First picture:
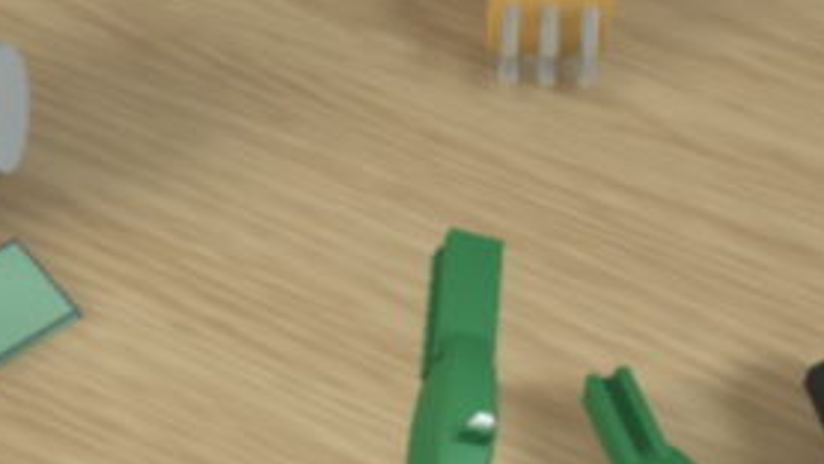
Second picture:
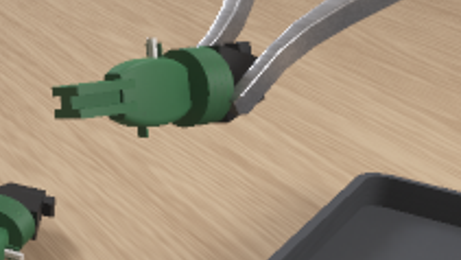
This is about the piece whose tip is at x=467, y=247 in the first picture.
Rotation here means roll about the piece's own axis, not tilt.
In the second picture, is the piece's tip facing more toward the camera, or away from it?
Toward
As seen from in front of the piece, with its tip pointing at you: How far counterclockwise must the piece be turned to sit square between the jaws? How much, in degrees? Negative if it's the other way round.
-19
